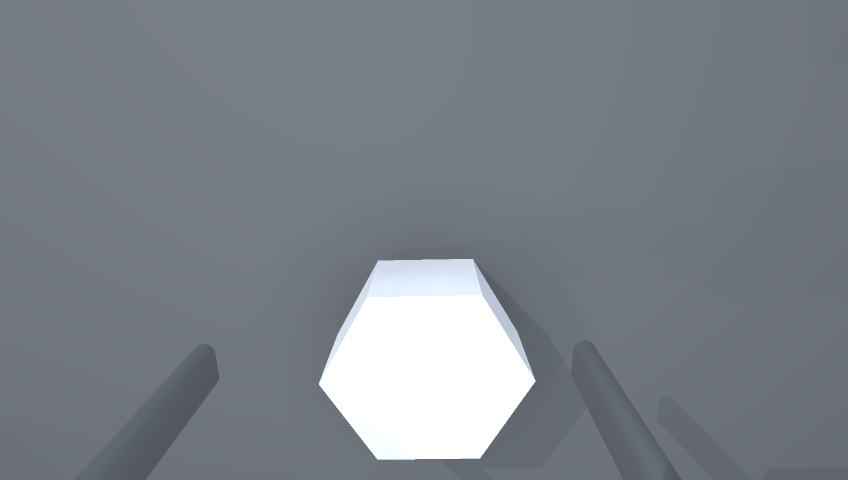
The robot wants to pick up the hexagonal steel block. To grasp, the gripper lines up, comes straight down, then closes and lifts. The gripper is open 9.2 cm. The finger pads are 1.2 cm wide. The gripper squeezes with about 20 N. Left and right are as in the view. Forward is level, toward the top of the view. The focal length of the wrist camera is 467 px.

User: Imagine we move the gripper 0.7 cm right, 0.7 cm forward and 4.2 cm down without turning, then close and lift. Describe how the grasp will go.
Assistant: It slips out as the fingers close.
